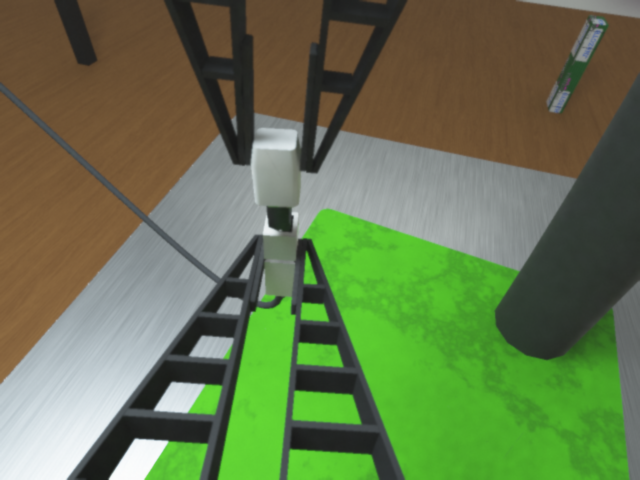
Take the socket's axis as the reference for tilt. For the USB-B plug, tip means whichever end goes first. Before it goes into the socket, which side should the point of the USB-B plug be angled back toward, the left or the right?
It should be angled back toward the left.
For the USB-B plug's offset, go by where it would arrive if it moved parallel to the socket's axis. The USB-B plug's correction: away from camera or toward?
Away from the camera.
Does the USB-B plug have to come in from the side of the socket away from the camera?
No
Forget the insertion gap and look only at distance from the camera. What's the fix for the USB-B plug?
Move it away from the camera.
